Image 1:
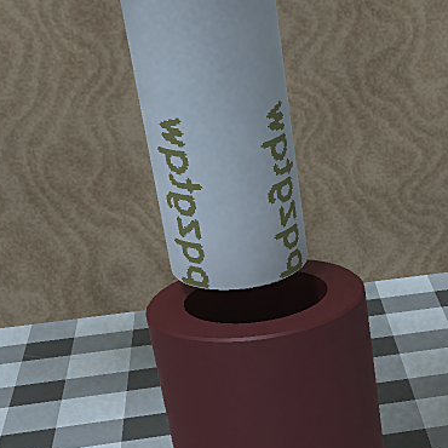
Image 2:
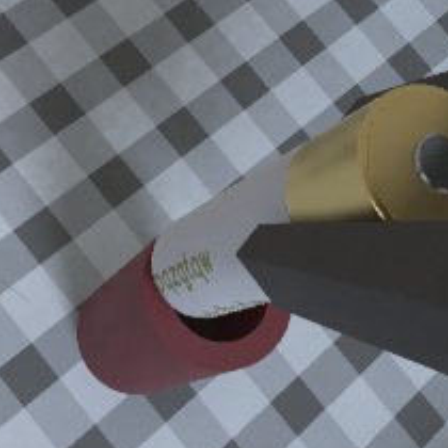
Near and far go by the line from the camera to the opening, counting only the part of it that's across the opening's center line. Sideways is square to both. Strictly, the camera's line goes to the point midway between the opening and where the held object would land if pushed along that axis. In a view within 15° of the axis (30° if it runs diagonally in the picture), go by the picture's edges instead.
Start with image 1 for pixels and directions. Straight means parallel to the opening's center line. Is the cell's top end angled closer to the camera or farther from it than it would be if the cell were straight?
It's angled closer to the camera.
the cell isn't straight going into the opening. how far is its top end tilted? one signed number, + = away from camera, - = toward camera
-4.3°
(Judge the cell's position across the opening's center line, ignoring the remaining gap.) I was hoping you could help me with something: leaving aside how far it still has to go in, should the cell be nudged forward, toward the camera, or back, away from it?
forward
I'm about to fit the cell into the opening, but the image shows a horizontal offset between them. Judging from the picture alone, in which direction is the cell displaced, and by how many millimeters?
Left, 1.5 mm.
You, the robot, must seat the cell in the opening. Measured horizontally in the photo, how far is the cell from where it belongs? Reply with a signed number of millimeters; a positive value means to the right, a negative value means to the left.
-1.5 mm
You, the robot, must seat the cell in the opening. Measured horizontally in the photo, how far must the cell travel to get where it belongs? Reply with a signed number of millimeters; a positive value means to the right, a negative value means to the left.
+1.5 mm
